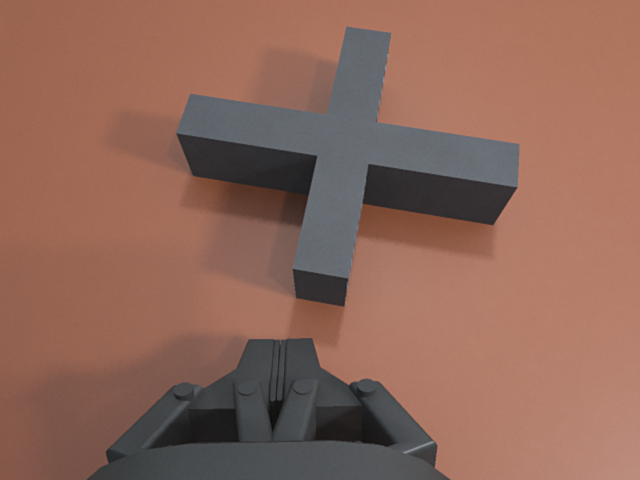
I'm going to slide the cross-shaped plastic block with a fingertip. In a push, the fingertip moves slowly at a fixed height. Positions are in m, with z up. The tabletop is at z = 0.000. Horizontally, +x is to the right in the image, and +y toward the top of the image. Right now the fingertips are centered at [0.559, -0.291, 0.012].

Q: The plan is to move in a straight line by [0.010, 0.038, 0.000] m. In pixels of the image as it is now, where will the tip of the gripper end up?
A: [317, 239]

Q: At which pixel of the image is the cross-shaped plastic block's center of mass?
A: [345, 161]

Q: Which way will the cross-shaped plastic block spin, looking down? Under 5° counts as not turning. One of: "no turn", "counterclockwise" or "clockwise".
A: no turn
